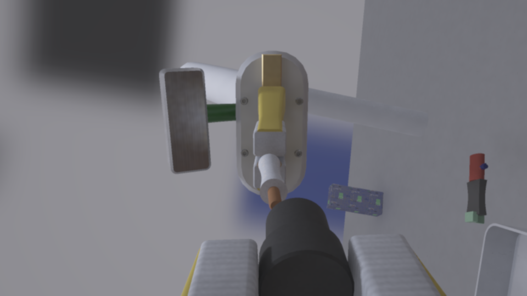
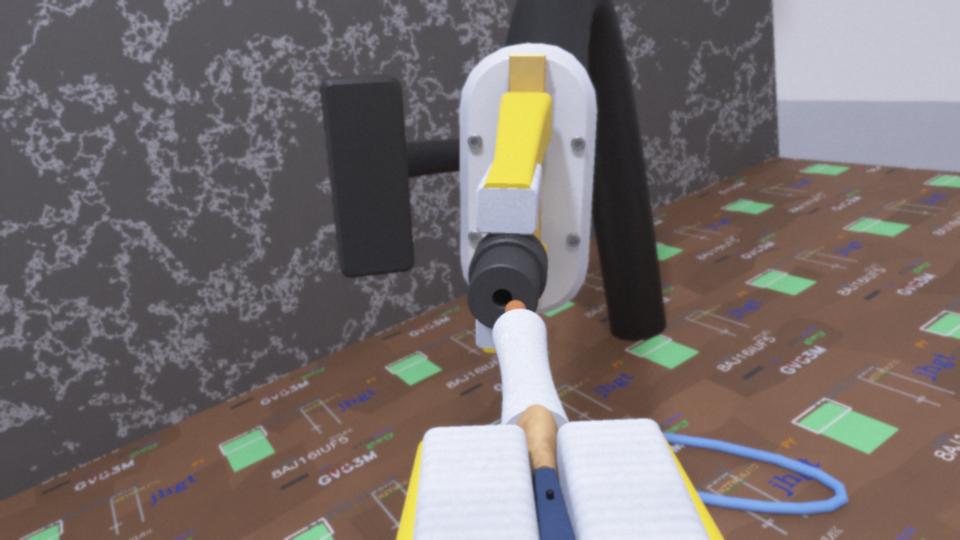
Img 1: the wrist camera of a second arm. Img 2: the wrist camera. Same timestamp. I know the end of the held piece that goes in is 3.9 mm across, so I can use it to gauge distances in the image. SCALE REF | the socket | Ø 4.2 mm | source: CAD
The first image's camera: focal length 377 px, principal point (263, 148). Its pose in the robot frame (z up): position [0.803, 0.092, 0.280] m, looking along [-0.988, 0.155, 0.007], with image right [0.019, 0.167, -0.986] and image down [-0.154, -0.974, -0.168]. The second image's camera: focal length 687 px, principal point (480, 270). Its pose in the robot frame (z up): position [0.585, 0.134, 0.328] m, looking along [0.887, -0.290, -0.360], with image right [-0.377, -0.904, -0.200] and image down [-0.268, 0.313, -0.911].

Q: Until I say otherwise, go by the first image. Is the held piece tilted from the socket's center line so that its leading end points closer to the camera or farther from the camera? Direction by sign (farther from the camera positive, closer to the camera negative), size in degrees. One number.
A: -6.9
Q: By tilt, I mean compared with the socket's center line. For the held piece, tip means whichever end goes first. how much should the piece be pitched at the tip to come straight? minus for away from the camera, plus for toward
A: -6.9°
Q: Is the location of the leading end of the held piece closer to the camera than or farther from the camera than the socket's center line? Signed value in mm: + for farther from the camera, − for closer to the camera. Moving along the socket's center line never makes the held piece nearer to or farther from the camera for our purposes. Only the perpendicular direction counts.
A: 3.4
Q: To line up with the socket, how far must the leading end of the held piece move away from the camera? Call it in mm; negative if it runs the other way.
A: -3.4
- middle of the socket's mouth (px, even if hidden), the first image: (296, 224)
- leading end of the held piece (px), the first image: (275, 205)
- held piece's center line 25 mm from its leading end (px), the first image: (271, 179)
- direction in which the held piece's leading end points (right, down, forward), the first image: [0.03, 0.22, -0.97]
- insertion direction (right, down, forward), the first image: [0.00, 0.34, -0.94]
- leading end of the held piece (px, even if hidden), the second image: (515, 308)
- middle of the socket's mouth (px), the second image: (502, 298)
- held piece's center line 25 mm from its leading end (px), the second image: (524, 367)
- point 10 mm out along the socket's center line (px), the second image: (497, 317)
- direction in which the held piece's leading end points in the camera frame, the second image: [-0.01, -0.30, 0.95]
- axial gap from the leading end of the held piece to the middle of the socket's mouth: 16.4 mm
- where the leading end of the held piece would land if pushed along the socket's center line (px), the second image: (520, 278)
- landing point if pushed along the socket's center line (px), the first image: (277, 237)
